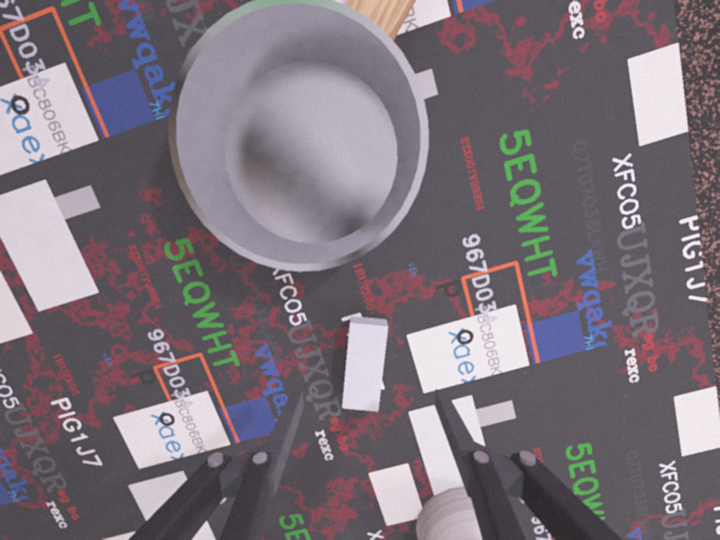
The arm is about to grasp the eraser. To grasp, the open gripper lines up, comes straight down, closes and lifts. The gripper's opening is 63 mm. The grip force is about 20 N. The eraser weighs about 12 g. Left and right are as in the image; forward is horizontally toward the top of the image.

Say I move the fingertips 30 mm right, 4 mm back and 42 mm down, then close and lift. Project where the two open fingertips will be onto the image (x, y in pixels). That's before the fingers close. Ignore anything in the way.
(365, 363) and (467, 362)

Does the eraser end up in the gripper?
No

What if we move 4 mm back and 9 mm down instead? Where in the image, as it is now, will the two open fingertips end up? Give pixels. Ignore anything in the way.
(307, 395) and (430, 394)

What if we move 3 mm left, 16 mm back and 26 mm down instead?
(308, 397) and (418, 396)
